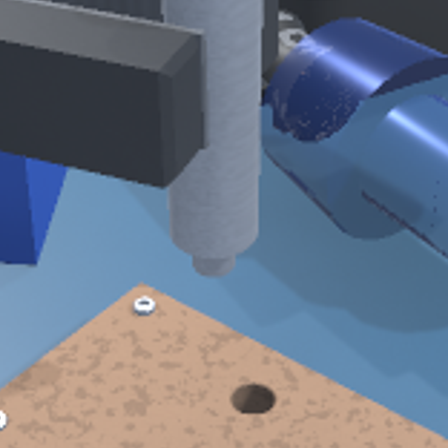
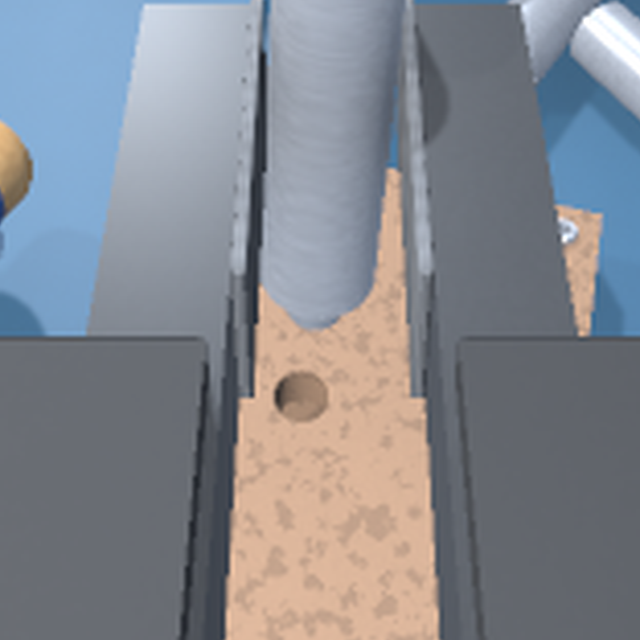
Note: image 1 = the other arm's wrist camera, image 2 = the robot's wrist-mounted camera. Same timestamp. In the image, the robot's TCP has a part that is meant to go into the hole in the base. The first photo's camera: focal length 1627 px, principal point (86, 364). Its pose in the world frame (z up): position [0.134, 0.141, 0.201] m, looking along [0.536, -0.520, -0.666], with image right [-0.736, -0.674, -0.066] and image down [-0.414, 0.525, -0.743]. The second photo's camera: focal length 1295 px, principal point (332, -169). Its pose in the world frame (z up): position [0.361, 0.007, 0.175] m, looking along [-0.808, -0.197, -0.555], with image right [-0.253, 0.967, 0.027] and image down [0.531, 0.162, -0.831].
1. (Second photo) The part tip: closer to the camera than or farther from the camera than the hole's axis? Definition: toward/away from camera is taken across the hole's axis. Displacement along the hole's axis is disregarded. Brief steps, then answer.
The second photo: tip at (314, 307), hole at (302, 395)
The first photo: tip at (213, 264), hole at (253, 398)
Let g be the gap along the axis, d the offset away from the second photo's camera, and s the offset to the right in the second photo
s ≈ 1.3 mm
In the second photo it looks 9.9 mm out along the axis: 0.54 g + 0.84 d - 0.01 s = 9.9
In the first photo it looks 21.5 mm out along the axis: 0.73 g - 0.28 d - 0.63 s = 21.5
Solving: g = 28.2 mm, d = -6.3 mm
Final answer: Closer
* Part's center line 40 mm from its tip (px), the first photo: (212, 51)
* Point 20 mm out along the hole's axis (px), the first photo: (253, 308)
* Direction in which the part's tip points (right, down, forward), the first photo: [0.06, 0.72, 0.69]
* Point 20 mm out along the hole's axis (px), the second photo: (304, 304)
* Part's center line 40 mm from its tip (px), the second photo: (333, 62)
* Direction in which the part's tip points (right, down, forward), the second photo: [-0.06, 0.84, 0.53]
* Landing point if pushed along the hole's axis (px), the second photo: (310, 439)
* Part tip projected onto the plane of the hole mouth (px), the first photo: (216, 393)
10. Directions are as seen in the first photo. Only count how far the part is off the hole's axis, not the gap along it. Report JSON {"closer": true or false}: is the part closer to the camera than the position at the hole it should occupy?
{"closer": false}
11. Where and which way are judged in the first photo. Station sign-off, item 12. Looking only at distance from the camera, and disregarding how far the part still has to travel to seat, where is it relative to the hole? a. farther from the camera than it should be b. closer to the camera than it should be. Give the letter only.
a
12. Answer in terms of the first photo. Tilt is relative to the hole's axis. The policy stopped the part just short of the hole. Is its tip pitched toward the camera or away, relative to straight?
Its tip is pitched away from the camera.
